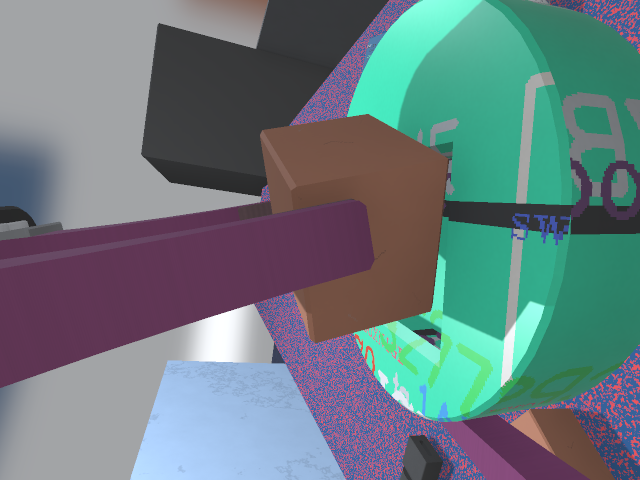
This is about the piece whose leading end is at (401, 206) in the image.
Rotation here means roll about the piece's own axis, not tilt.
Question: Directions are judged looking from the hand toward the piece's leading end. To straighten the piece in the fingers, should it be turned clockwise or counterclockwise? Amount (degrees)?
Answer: Counterclockwise, 23°
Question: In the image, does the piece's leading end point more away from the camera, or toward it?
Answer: Away
